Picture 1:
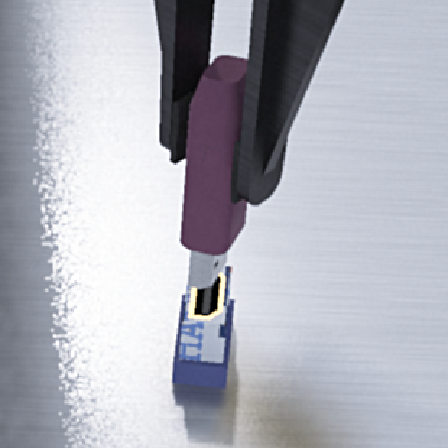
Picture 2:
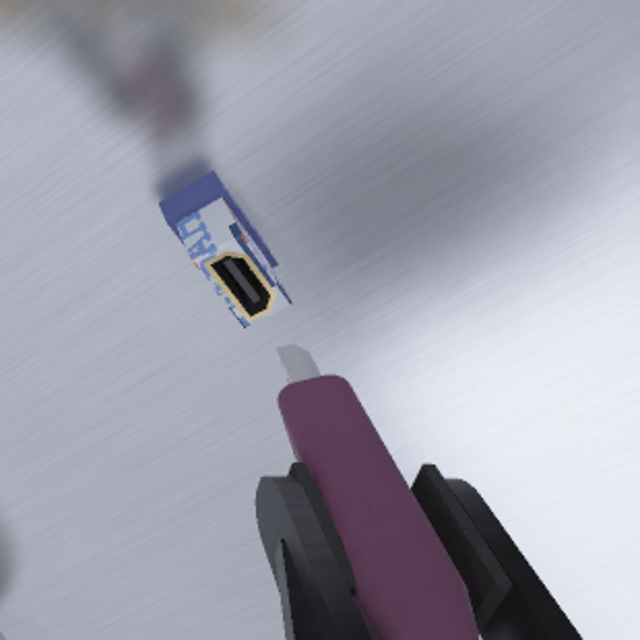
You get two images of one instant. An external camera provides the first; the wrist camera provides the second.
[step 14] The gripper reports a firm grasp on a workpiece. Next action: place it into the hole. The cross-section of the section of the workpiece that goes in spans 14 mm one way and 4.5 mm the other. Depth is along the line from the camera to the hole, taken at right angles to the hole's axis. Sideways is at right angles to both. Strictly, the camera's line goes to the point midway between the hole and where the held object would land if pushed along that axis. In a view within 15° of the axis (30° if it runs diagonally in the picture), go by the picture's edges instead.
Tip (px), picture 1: (209, 272)
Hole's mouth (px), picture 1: (207, 292)
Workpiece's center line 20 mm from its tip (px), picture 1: (216, 187)
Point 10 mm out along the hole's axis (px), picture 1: (210, 258)
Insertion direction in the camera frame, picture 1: [0.00, 0.70, 0.72]
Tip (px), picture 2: (301, 379)
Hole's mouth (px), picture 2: (244, 284)
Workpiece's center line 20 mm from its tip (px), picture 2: (349, 479)
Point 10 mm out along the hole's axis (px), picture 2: (265, 325)
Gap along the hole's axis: 14 mm
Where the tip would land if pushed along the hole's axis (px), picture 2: (268, 315)
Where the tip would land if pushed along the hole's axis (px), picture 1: (204, 322)
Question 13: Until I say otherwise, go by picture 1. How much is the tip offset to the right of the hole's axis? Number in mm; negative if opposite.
0
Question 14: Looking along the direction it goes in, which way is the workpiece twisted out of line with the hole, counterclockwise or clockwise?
It's twisted 15.2° clockwise out of line.
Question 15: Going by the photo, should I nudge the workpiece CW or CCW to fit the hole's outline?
Nudge it 15.2° CCW.
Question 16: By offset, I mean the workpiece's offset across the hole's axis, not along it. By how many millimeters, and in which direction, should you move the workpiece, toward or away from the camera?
9 mm away from the camera
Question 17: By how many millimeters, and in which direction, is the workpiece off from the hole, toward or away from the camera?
9 mm toward the camera
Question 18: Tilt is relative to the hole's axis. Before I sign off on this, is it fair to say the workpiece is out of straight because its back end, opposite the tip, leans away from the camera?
Yes
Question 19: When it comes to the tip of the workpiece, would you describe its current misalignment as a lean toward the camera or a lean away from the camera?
Toward
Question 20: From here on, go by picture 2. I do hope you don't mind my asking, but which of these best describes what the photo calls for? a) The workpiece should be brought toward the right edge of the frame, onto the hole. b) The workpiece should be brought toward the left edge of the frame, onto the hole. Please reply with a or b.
b
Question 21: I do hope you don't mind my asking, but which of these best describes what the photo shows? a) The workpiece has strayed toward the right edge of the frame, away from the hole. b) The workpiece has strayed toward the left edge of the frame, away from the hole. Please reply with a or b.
a
